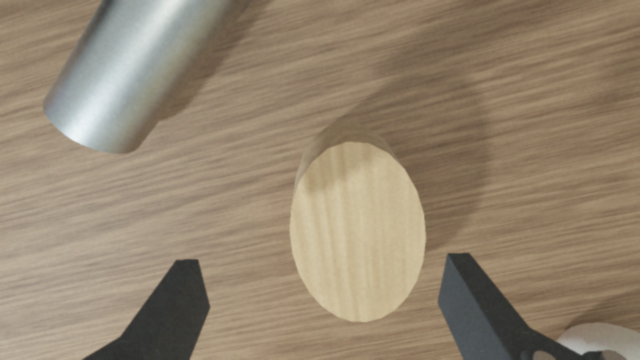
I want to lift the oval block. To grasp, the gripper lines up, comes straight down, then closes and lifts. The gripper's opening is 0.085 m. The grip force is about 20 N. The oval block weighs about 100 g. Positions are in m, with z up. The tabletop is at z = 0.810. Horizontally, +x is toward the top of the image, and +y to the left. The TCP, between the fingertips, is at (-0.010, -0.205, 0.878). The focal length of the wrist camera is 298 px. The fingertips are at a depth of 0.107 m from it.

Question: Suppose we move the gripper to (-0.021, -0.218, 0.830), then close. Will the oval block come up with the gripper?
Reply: Yes
